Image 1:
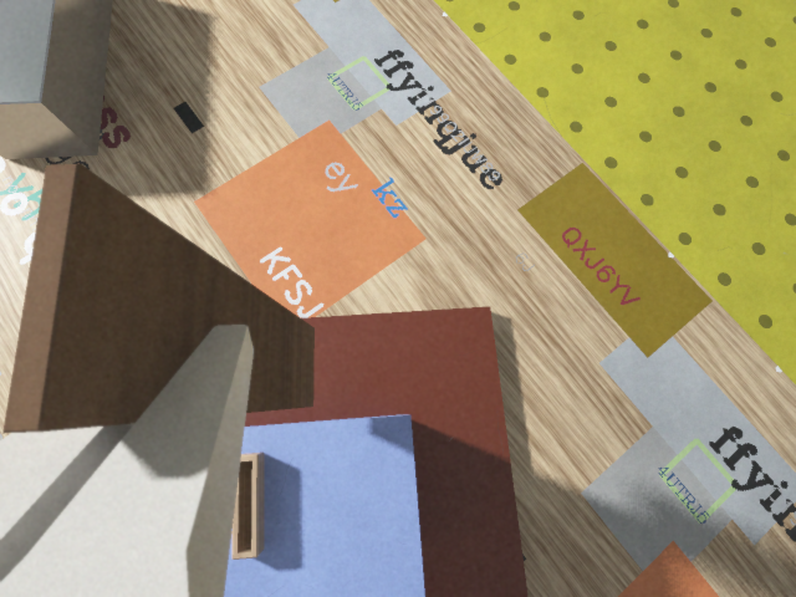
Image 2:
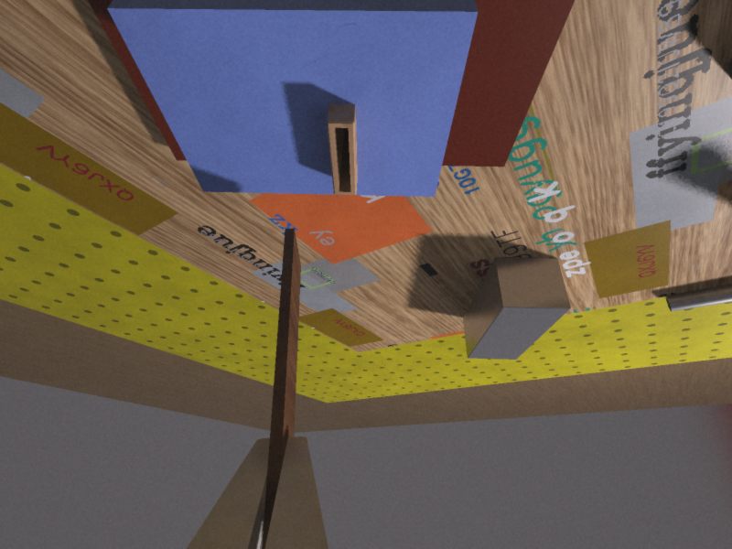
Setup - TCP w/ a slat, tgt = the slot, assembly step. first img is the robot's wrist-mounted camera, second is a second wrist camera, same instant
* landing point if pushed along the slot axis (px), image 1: [311, 368]
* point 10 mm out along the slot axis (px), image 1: [233, 514]

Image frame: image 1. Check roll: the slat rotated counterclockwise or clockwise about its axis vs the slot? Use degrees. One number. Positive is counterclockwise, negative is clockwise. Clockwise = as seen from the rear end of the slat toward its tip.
-2.5

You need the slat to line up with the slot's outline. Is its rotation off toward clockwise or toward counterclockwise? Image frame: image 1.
It's off toward clockwise.
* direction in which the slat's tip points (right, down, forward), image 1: [0.04, 0.22, 0.97]

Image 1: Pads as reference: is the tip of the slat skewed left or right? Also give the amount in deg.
0.0°

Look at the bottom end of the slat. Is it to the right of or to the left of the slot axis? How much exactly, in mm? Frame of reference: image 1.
right, 15.9 mm

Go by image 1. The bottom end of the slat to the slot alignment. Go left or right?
left

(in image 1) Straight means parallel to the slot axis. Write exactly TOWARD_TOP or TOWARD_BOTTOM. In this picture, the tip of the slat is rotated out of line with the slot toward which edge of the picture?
TOWARD_TOP

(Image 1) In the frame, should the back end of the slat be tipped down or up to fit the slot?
up
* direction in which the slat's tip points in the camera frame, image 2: [-0.05, -0.84, 0.53]
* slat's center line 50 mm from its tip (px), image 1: [242, 347]

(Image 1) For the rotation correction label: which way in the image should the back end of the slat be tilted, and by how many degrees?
Right, 4.7°

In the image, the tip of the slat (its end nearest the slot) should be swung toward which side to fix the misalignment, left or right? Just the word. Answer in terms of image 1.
left
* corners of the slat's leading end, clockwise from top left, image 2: [285, 228], [294, 228], [301, 265], [292, 266]
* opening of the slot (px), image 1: [245, 505]
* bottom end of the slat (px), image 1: [309, 366]
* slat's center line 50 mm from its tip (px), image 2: [285, 394]
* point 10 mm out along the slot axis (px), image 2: [340, 190]
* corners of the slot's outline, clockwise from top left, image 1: [239, 461], [252, 460], [251, 551], [237, 553]
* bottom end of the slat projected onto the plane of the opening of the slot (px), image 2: [295, 238]
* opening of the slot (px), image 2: [343, 162]

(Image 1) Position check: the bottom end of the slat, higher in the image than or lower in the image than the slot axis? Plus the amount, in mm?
higher, 37.1 mm

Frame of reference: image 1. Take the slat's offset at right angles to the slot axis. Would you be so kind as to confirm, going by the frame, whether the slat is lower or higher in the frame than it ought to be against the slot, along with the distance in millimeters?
Higher, 37.1 mm
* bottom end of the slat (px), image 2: [293, 248]

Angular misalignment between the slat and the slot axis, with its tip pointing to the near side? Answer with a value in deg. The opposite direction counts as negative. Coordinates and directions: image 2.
-2.6
